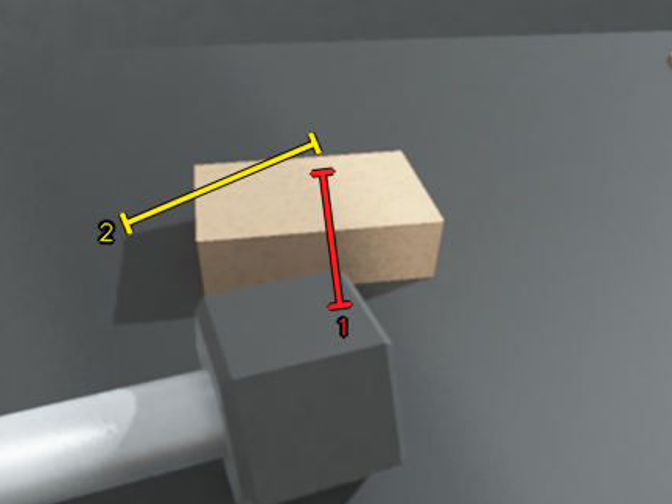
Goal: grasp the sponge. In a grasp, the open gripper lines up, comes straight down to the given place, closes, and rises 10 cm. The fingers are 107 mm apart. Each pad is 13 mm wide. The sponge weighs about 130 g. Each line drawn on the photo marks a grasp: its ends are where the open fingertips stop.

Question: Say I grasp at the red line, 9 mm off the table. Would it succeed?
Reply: Yes.
